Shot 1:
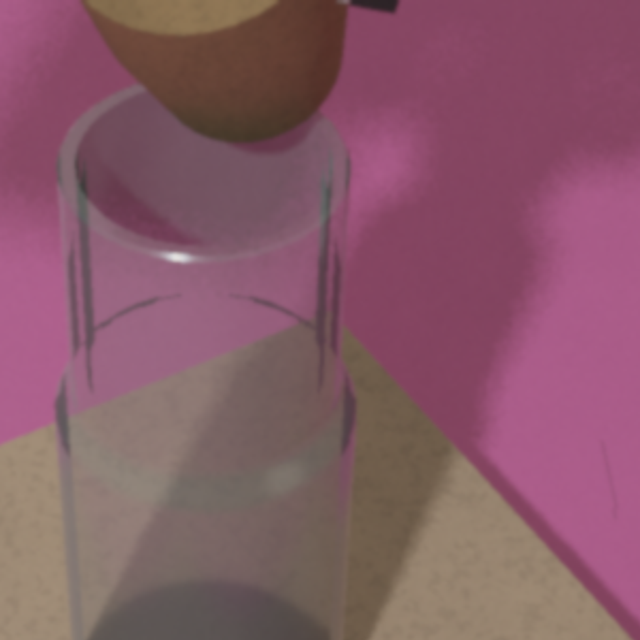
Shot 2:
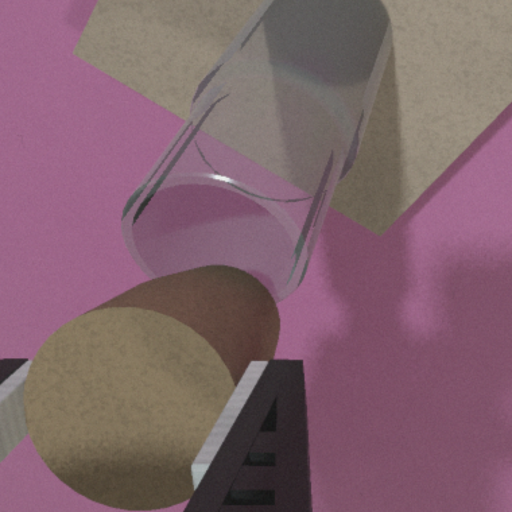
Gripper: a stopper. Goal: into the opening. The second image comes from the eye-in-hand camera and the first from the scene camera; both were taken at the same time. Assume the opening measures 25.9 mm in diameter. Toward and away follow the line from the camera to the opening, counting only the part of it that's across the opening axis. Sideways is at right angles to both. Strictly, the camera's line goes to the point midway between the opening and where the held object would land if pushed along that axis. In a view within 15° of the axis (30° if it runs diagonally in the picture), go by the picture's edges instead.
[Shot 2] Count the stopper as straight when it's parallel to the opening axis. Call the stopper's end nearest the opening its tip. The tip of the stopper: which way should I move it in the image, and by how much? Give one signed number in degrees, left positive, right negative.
11°
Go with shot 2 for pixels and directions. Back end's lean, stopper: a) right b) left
b
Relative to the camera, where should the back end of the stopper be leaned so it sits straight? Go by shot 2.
Away from the camera
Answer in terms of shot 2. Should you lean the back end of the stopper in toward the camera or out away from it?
away
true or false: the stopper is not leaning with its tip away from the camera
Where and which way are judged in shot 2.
false
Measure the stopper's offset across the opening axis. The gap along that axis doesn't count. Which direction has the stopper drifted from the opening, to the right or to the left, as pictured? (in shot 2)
It has drifted to the right.
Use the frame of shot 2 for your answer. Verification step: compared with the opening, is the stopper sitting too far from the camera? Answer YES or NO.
YES
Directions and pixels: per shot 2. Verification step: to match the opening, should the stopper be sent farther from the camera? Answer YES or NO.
NO
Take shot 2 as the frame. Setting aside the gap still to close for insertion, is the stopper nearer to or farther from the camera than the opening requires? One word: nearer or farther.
farther
